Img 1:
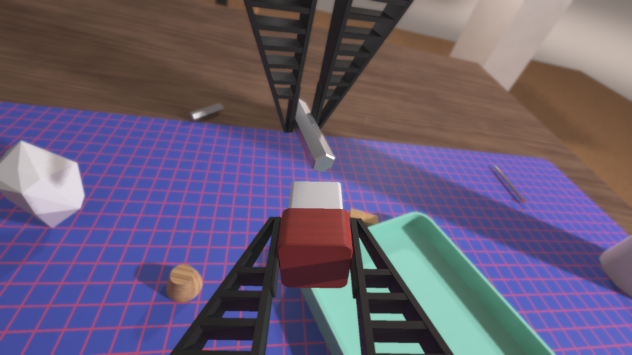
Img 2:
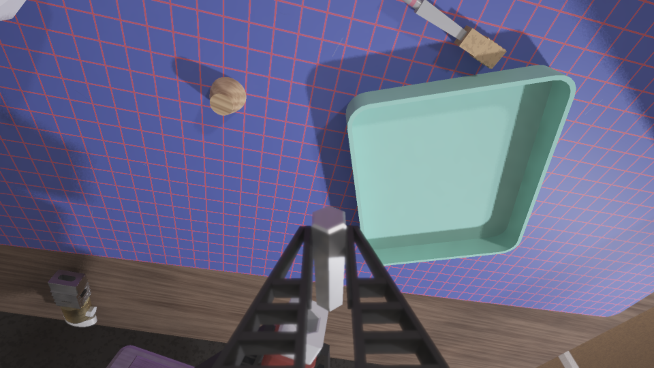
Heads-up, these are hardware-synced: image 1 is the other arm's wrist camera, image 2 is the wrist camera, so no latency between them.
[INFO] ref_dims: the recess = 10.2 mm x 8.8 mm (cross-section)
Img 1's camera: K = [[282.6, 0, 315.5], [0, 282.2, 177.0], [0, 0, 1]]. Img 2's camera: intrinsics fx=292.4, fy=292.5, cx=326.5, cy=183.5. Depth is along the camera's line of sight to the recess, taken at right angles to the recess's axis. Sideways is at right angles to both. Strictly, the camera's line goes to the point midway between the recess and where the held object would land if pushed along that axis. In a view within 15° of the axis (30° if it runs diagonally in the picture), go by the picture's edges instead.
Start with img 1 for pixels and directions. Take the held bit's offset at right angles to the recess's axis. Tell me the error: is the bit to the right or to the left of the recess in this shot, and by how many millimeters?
To the right, 2.7 millimeters
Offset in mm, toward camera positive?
1.6 mm
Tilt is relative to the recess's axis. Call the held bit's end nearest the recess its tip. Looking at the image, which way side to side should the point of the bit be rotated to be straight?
Left
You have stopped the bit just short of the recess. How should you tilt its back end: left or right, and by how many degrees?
Right, 19°
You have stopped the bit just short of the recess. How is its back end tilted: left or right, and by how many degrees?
Left, 19°
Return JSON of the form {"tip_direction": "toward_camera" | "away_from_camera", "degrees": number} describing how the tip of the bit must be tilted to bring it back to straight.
{"tip_direction": "toward_camera", "degrees": 9}
